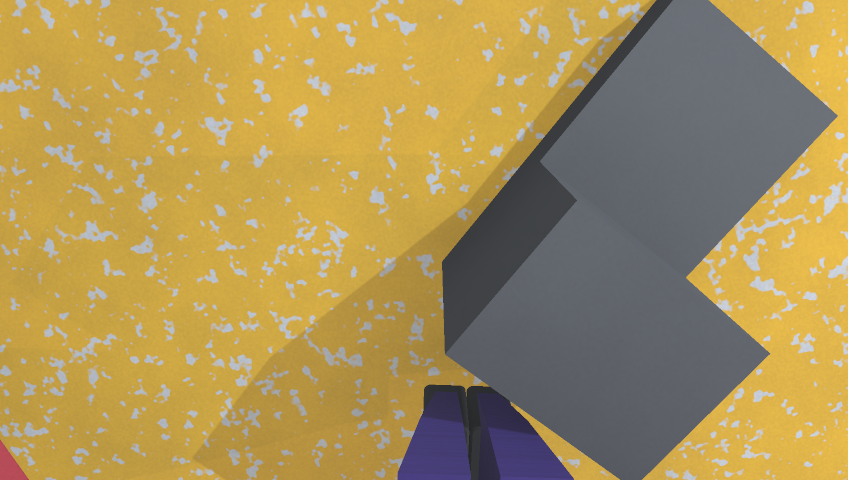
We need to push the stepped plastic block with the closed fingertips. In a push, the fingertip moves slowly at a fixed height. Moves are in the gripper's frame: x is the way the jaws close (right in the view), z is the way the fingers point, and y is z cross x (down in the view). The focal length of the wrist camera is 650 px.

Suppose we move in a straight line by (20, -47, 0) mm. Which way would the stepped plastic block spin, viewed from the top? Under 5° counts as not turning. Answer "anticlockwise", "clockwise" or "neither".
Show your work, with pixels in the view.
The push goes from (464, 413) to (560, 234).
In the view, it goes mostly up.
The center of mass is at (601, 255). Projected to the push's height, it's at (596, 248).
The push's line passes left of the center of mass.
Pushing up, left of the center of mass, turns it clockwise.
Answer: clockwise

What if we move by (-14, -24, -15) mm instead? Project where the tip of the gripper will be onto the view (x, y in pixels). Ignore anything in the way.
(408, 351)
